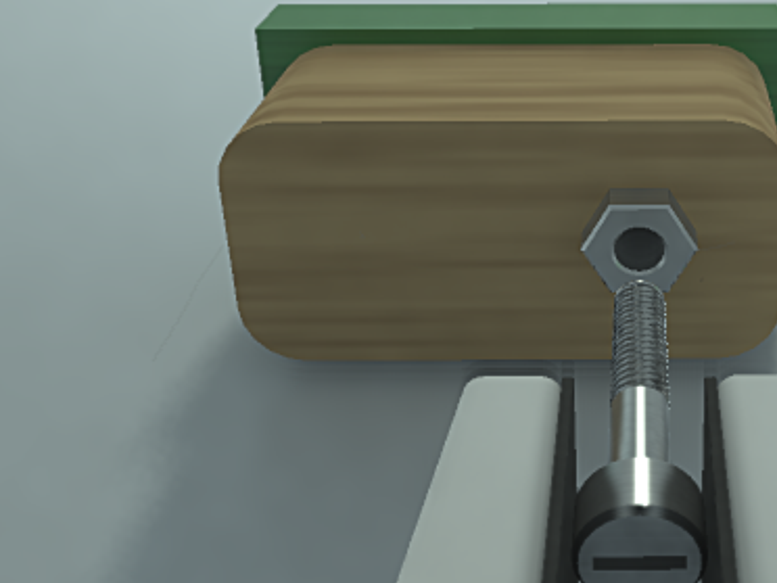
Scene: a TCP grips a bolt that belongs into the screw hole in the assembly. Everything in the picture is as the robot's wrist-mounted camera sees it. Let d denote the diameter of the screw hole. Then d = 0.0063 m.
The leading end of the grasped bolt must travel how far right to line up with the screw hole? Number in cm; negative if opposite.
0.0
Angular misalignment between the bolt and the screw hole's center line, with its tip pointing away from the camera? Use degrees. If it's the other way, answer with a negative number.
0
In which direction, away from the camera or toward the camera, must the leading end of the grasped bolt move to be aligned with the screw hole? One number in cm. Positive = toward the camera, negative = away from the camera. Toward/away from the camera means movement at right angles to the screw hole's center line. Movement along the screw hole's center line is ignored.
0.0
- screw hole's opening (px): (639, 251)
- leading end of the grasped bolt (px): (639, 300)
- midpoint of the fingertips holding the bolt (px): (639, 478)
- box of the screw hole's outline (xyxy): [614, 229, 664, 272]
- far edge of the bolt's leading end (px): (639, 322)
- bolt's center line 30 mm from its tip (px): (639, 510)
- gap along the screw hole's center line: 1.0 cm
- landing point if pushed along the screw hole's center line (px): (639, 251)
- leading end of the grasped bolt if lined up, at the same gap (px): (639, 300)
